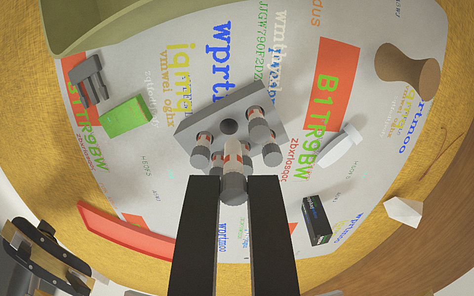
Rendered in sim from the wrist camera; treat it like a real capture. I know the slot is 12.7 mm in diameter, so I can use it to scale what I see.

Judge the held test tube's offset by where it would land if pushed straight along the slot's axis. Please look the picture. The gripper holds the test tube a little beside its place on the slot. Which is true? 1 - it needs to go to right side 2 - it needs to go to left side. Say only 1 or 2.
2

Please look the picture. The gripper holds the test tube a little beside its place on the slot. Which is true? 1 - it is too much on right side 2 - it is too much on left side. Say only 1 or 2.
1

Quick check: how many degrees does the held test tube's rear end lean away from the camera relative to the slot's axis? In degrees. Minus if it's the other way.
-1

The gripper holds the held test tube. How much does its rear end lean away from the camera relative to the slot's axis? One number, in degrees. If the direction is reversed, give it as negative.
-1
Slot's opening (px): [228, 126]
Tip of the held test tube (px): [232, 137]
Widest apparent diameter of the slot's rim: 19 px
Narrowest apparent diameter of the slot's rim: 16 px
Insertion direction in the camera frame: [0.00, -0.57, 0.82]
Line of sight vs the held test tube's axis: 31 degrees
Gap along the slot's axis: 14.3 mm
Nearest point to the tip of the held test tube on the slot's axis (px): [228, 138]
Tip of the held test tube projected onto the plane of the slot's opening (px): [232, 126]
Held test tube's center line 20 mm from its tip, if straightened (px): [232, 158]
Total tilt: 1 degree
